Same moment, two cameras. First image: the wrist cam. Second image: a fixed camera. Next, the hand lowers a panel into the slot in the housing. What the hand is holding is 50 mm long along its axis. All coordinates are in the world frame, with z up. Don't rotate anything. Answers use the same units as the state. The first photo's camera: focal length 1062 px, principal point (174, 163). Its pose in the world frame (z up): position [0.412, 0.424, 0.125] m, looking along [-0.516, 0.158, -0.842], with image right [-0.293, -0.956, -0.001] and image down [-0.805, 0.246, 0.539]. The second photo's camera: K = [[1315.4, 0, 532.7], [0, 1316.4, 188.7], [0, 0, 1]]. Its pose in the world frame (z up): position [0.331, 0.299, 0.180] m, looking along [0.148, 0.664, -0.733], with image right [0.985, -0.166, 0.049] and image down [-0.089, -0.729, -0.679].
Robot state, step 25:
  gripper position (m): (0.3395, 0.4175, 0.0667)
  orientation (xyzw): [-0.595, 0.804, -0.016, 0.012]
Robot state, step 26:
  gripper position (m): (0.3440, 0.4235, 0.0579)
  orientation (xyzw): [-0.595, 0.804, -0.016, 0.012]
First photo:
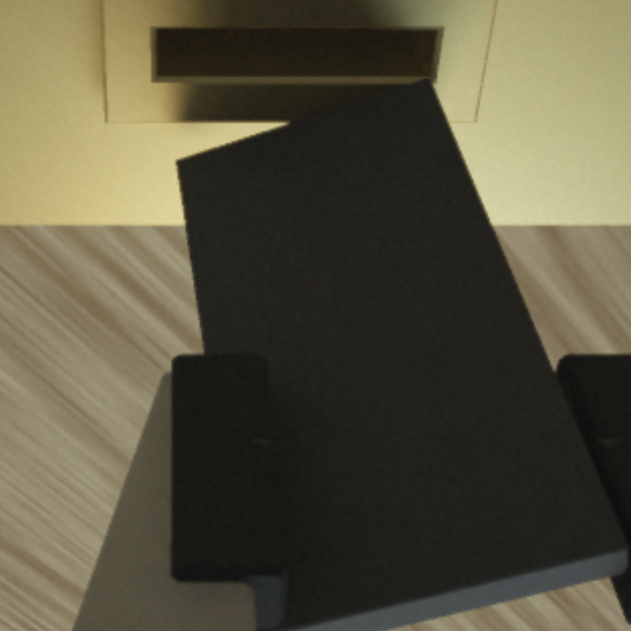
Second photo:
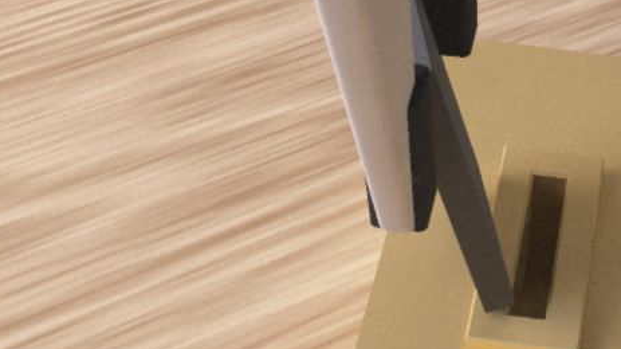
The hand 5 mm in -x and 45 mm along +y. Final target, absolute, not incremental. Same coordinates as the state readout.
(0.3390, 0.4685, 0.0579)
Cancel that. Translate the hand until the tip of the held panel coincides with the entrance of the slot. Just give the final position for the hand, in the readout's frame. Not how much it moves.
(0.3527, 0.4223, 0.0569)
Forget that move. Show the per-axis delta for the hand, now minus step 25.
(0.0045, 0.0060, -0.0088)
